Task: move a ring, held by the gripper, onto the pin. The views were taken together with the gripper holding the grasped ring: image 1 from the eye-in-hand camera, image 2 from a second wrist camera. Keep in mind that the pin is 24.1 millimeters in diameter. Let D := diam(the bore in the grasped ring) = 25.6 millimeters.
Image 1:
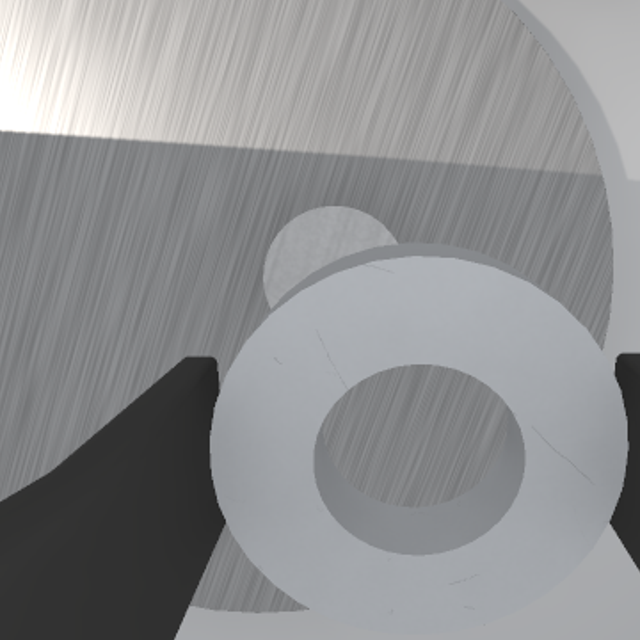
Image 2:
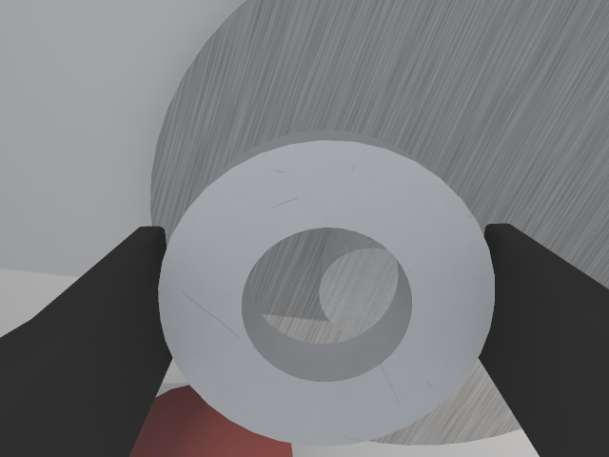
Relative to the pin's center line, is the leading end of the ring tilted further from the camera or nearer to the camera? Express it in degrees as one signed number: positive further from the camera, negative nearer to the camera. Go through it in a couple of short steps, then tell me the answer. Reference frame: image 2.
If it were straight, the ring would be seen about 29° from end-on
It's seen about 24° from end-on
Its back end leans 29 - 24 = 5° nearer to the camera, so its leading end points further from the camera
Answer: 5

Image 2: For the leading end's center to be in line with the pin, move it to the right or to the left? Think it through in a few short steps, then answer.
Leading end at (323, 278), pin at (371, 295)
Gap along the axis ≈ 25.0 mm
Pushed straight on, it lands at (330, 221)
Its miss has a component of 42.6 px to the left
Scale that way ≈ 4.51 px/mm
Offset = 42.6 / 4.51 = 9.4 mm
Answer: Right

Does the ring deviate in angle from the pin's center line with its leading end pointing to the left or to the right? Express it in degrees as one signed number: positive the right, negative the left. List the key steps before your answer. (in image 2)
Leading end at (323, 278)
10 mm back along its center line: (326, 304)
If it were straight, that would be at (319, 309)
The difference has a component of 6.8 px to the right
At about 6.54 px/mm, that's 6.8 / 6.54 = 1.0 mm
Its back end leans asin(1.0 / 10) = 6° that way, so its leading end points to the left
Answer: -6

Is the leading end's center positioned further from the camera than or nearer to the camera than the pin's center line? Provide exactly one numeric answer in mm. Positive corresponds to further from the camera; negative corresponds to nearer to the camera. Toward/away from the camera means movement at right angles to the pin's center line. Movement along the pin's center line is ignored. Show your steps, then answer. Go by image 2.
Leading end at (323, 278), pin at (371, 295)
Gap along the axis ≈ 25.0 mm
Pushed straight on, it lands at (330, 221)
Its miss has a component of 72.9 px nearer to the camera
Scale that way ≈ 4.01 px/mm
Offset = 72.9 / 4.01 = 18.2 mm
Answer: -18.2
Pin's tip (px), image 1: (335, 279)
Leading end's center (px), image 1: (415, 425)
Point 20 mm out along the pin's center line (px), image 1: (339, 292)
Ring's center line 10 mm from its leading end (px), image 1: (418, 459)
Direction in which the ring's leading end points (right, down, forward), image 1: [-0.01, -0.30, 0.95]
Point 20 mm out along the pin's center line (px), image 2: (374, 349)
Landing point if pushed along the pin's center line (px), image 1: (394, 380)
